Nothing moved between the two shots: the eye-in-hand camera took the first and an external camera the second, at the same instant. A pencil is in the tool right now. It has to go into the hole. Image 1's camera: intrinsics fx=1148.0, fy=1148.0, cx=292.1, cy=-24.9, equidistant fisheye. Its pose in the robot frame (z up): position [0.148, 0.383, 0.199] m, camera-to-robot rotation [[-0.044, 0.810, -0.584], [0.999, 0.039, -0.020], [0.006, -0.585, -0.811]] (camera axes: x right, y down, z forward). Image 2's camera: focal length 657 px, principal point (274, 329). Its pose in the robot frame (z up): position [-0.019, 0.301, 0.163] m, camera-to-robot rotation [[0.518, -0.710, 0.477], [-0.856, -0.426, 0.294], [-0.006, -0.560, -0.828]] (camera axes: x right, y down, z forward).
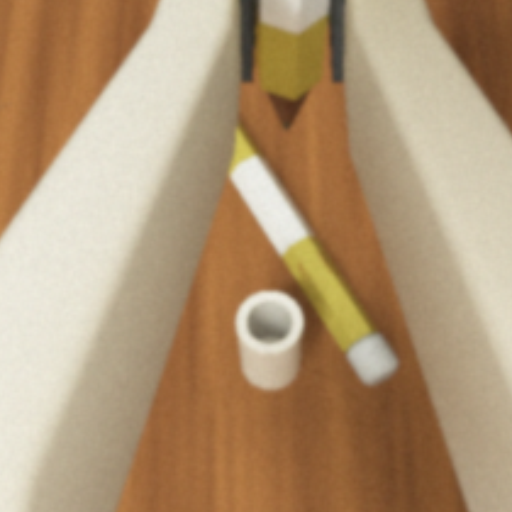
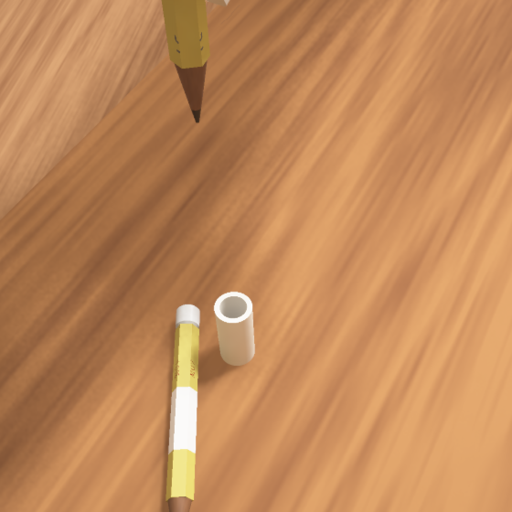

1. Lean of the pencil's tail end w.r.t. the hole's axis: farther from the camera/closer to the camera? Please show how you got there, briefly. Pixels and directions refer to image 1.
If it were straight, the pencil would be seen about 28° from end-on
It's seen about 26° from end-on
Its tail end leans 28 - 26 = 2° closer to the camera, so its bottom points farther from the camera
Answer: Closer
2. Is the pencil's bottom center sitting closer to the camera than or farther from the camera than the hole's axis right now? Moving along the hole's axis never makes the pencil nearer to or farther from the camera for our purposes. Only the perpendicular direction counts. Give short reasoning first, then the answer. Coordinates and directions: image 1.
Image 1: bottom at (286, 127), hole at (269, 322)
Image 2: bottom at (197, 122), hole at (233, 307)
Let g be the gap along the axis, d the offset away from image 1's camera, and s the offset to the right in image 1
s ≈ 3.1 mm
In image 1 it looks 25.3 mm out along the axis: 0.32 g + 0.95 d - 0.02 s = 25.3
In image 2 it looks 42.6 mm out along the axis: 0.59 g - 0.67 d + 0.45 s = 42.6
Solving: g = 72.4 mm, d = 2.3 mm
Answer: Farther
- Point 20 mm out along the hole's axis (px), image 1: (268, 285)
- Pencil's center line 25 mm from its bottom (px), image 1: (290, 29)
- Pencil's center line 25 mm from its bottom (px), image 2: (185, 14)
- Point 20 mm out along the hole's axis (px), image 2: (229, 267)
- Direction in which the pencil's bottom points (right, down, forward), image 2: [0.00, 0.59, 0.81]
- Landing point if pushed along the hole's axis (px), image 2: (220, 309)
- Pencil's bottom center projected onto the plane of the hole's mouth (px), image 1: (285, 309)
